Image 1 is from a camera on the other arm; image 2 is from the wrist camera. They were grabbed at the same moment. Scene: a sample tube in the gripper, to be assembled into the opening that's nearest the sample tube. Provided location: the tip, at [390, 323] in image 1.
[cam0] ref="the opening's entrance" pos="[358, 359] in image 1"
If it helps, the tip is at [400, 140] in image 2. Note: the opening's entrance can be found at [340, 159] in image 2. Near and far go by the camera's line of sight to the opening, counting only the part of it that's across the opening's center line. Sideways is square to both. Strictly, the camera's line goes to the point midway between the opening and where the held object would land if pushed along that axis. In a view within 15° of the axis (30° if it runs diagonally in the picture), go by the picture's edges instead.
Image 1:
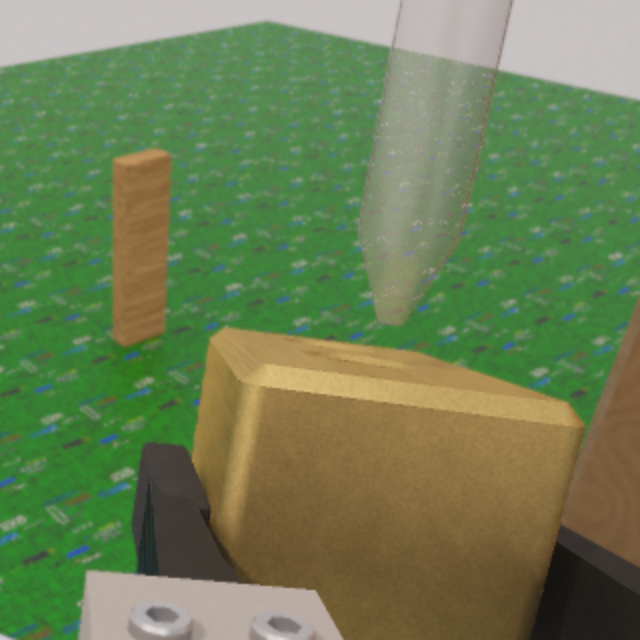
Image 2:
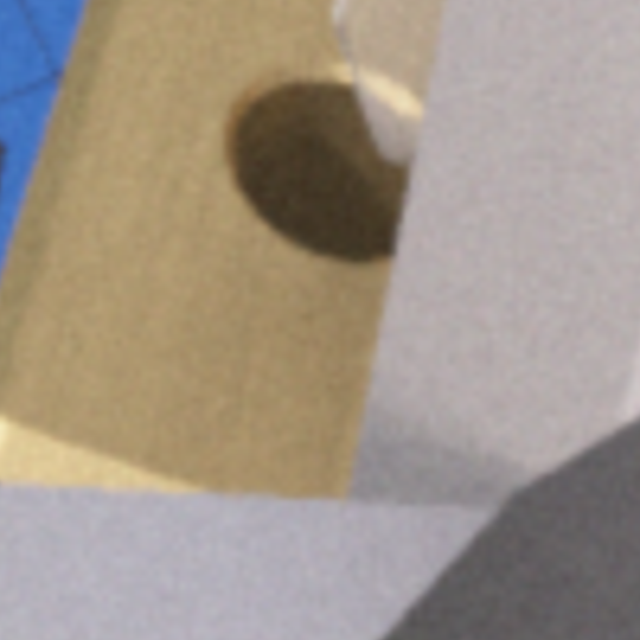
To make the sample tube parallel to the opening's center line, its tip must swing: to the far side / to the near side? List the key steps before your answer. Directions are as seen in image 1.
If it were straight, the sample tube would be seen about 88° from end-on
It's seen about 84° from end-on
Its back end leans 88 - 84 = 4° to the near side, so its tip points to the far side
So: near side
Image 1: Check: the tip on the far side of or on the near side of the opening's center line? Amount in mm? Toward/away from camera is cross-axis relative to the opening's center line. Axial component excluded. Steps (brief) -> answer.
Image 1: tip at [390, 323], opening at [358, 359]
Image 2: tip at [400, 140], opening at [340, 159]
Let g be the gap along the axis, d the offset away from image 1's camera, and s the offset to the right in image 1
s ≈ 3.0 mm
In image 1 it looks 5.1 mm out along the axis: 1.0 g + 0.07 d = 5.1
In image 2 it looks 2.4 mm out along the axis: 0.64 g + 0.77 d - 0.09 s = 2.4
Solving: g = 5.2 mm, d = -0.8 mm
So: 0.8 mm to the near side
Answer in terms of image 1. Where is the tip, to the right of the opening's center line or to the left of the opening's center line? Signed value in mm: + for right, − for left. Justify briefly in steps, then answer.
Tip at [390, 323], opening at [358, 359]
Gap along the axis ≈ 5.2 mm
Pushed straight in, it lands at [382, 363]
Its miss has a component of 23.7 px right
Scale that way ≈ 7.92 px/mm
Offset = 23.7 / 7.92 = 3.0 mm
So: 3.0
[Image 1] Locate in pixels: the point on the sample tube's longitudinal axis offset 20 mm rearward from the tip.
[423, 159]
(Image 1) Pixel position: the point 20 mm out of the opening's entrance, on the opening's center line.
[389, 202]
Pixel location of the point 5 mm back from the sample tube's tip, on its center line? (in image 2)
[418, 92]
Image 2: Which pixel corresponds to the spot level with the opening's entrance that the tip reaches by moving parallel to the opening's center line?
[380, 193]
